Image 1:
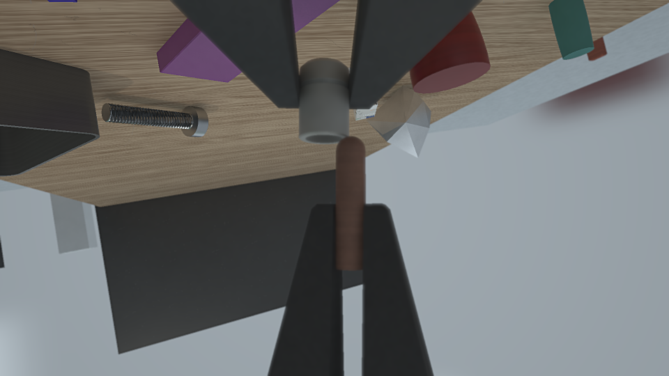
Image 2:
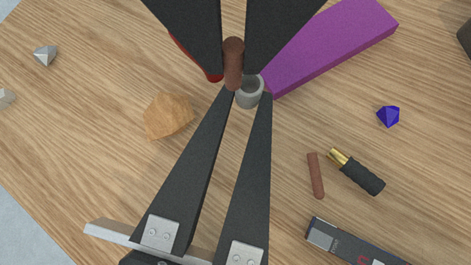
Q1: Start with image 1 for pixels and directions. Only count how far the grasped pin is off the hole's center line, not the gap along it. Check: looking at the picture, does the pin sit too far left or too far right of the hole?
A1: Too far right

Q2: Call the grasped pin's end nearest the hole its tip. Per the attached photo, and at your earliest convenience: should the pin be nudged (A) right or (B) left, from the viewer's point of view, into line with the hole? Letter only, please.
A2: B

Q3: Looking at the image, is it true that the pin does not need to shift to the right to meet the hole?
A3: Yes

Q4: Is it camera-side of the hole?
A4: Yes.
